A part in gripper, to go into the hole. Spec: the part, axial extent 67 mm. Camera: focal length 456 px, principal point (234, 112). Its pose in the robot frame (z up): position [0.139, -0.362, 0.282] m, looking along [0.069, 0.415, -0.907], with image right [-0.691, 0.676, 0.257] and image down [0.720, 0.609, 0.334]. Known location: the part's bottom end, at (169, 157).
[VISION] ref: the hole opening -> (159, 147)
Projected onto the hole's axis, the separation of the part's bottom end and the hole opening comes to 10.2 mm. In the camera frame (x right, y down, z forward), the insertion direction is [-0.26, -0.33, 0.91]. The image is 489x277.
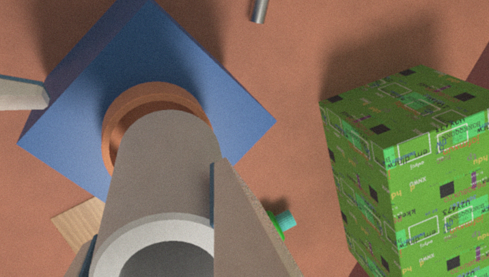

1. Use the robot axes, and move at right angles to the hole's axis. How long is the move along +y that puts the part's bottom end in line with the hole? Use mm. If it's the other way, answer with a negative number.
-2

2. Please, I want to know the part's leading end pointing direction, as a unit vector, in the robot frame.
[-0.10, 0.08, -0.99]

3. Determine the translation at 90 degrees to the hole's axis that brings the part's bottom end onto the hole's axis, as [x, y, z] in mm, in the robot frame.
[1.9, -1.8, 0.0]

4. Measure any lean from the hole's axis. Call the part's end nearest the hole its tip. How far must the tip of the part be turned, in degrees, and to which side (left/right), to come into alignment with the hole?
7 degrees, left

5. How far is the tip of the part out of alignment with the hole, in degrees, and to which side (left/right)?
7 degrees, right

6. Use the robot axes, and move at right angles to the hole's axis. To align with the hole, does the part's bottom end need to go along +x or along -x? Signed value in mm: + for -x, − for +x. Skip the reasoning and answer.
-2

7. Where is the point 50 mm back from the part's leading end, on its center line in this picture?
(170, 239)

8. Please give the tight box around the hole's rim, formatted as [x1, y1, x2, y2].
[109, 100, 207, 191]

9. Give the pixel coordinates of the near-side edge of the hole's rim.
(146, 102)

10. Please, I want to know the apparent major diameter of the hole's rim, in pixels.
100 px

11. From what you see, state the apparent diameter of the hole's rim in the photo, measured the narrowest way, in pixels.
89 px

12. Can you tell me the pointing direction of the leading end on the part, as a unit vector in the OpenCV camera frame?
[-0.13, -0.36, 0.92]

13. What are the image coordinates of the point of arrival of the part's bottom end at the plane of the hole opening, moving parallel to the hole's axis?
(166, 146)

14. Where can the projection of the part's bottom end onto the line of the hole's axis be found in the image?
(162, 158)
